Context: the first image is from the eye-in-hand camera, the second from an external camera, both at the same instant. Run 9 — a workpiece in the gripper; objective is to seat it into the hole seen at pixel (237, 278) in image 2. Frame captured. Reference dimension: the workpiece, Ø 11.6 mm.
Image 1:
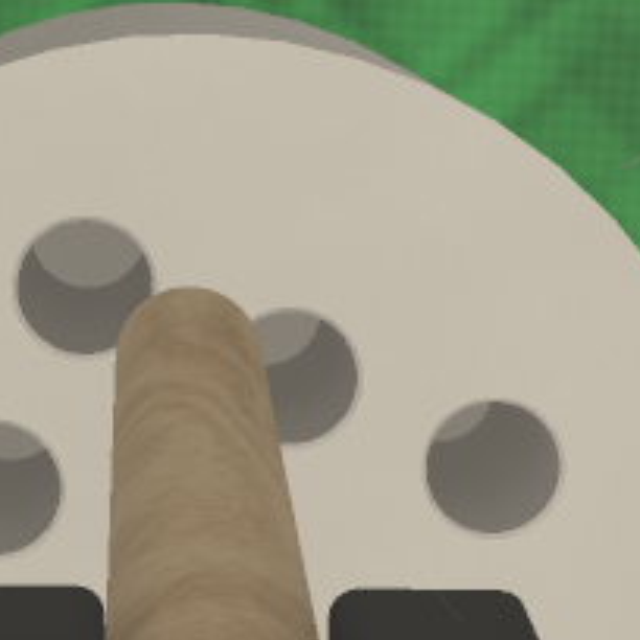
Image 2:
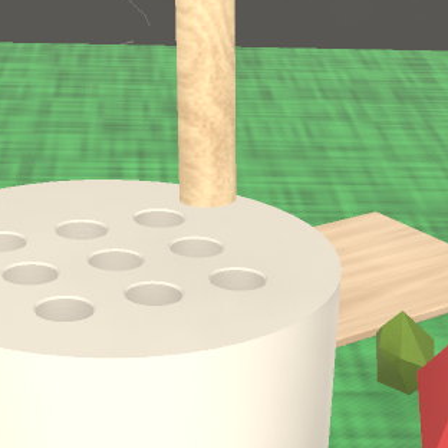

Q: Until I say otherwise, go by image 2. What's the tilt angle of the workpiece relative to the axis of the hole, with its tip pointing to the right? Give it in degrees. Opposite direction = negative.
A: 3

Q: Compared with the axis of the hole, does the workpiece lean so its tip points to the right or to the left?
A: right

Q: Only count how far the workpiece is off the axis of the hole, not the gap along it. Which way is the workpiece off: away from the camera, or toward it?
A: toward

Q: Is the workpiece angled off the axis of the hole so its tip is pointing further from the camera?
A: no

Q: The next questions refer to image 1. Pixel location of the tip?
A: [188, 357]

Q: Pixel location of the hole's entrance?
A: [85, 288]

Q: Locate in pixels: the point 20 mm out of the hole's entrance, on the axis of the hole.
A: [82, 329]

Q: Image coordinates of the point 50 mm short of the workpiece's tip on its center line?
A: [206, 579]

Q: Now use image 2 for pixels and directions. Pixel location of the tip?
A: [207, 199]

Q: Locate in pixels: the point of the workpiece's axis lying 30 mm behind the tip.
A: [205, 54]

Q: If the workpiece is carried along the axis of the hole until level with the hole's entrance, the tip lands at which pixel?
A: [204, 287]

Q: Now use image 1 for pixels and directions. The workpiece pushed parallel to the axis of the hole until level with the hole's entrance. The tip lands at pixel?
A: [180, 314]
